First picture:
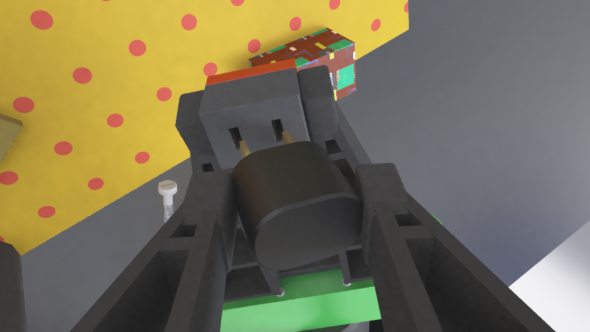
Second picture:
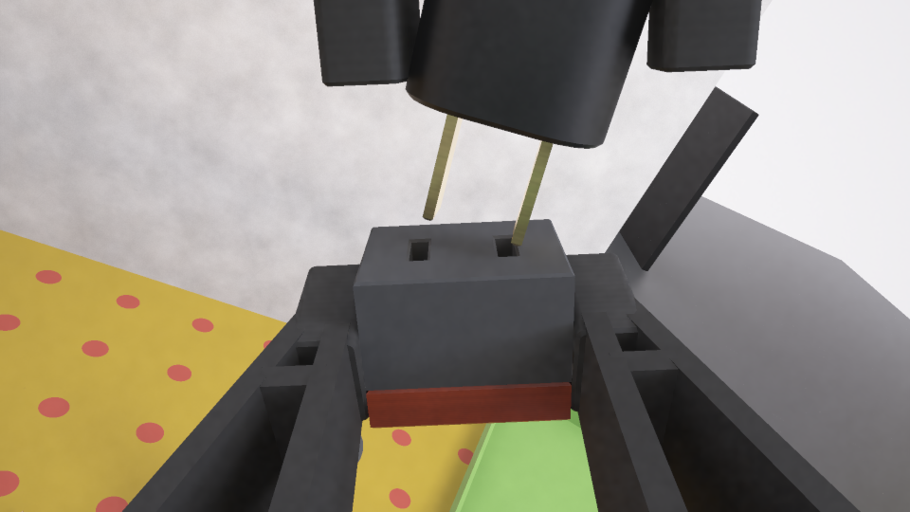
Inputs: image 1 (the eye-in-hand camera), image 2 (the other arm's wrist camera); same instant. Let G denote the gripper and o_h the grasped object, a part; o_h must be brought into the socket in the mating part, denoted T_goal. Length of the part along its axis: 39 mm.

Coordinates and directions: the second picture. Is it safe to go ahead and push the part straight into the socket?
No. Swing the part's tail end 17° left, pivoting on its tip. Roll it 9° counterclockwise, as seen from its tail end. Move the part 1.8 mm left and 1.3 mm to the far side. Then push it straight in.
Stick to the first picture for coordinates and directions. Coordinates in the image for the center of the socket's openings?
(257, 134)
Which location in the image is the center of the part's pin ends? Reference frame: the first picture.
(264, 144)
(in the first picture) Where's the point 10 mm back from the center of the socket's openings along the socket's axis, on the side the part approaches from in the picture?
(256, 155)
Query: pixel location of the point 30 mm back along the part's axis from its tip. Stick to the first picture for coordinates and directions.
(298, 209)
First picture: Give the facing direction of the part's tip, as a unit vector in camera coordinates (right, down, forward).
[-0.33, -0.55, 0.77]
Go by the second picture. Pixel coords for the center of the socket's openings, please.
(462, 247)
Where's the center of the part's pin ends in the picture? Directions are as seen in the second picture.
(473, 226)
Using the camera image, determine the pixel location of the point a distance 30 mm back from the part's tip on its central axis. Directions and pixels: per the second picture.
(534, 6)
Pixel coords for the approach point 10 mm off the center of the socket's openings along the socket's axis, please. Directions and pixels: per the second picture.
(459, 181)
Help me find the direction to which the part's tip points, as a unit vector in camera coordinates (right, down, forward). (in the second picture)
[-0.24, 0.89, 0.38]
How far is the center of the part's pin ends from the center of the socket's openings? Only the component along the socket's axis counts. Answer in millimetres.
3.7 mm
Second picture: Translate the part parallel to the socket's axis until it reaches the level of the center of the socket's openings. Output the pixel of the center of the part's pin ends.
(474, 250)
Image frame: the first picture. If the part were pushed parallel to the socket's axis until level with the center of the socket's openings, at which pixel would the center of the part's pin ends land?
(264, 137)
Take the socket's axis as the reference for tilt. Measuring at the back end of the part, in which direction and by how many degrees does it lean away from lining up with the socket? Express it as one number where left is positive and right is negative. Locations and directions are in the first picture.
-16°
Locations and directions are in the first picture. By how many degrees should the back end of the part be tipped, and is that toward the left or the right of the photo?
16°, toward the left.
